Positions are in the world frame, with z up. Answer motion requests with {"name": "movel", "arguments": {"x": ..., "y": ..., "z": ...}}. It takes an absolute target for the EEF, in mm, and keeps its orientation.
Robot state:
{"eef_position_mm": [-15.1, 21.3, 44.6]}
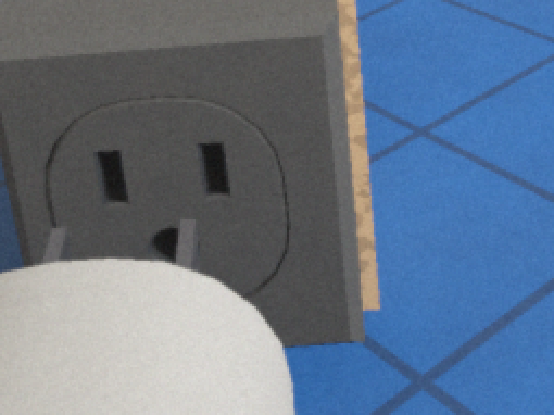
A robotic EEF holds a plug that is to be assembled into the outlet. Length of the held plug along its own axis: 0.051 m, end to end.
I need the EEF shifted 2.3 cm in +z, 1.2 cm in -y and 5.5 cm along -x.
{"name": "movel", "arguments": {"x": -70.1, "y": 9.3, "z": 67.6}}
